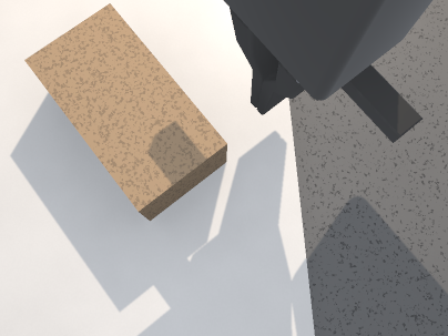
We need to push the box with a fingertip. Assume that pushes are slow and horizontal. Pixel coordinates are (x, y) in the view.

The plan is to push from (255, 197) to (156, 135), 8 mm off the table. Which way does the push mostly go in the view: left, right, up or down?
left

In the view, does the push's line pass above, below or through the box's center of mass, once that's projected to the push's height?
Through it

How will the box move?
It slides along with almost no turn.
